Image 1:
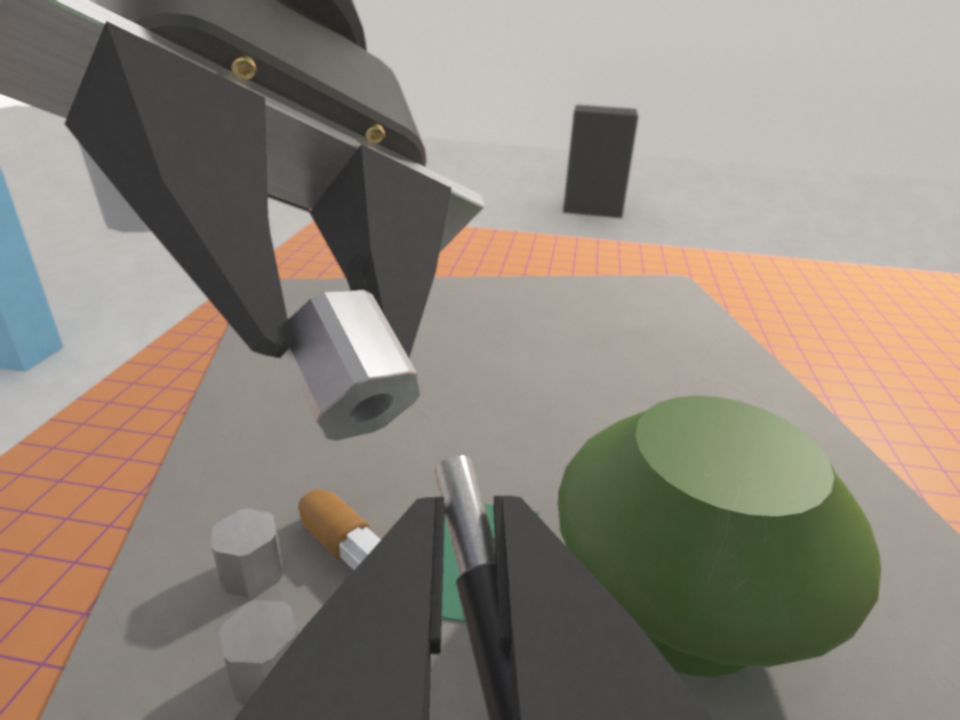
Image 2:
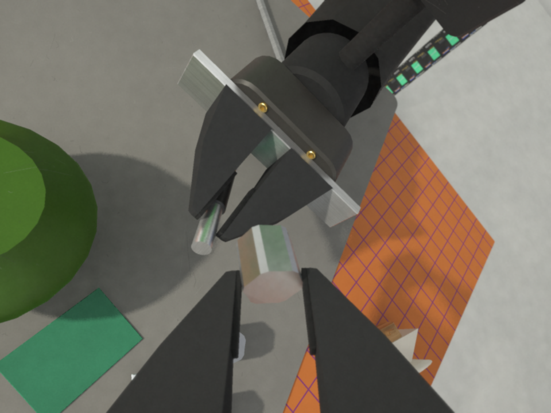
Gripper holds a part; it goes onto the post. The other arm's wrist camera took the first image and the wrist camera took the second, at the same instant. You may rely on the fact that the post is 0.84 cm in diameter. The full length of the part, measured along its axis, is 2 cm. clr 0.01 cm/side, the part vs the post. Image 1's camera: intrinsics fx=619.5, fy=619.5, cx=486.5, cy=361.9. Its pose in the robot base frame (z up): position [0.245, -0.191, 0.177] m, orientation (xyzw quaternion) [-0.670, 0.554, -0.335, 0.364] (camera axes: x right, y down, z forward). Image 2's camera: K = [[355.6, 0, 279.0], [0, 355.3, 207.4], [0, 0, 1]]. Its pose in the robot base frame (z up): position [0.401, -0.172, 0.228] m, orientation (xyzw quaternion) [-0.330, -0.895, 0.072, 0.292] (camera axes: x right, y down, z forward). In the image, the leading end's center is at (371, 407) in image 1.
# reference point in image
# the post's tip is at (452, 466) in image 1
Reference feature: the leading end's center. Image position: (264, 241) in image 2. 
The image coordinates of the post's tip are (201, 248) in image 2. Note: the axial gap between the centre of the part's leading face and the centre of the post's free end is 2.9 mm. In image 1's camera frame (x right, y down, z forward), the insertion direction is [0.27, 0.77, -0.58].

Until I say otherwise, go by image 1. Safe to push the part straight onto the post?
No. Tilt the part's tail end 13.9° to the right and 8.1° further from the camera, pivoting on its leading end. Shift the part 13.0 mm to the right and 24.7 mm further from the camera. Then push it straight on.
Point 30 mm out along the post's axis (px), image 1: (424, 360)
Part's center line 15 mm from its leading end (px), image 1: (340, 346)
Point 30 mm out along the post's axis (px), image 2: (180, 314)
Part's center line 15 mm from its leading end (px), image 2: (271, 275)
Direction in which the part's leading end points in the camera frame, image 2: [-0.19, -0.71, 0.68]
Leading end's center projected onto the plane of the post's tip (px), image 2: (264, 236)
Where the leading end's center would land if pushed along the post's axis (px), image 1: (374, 420)
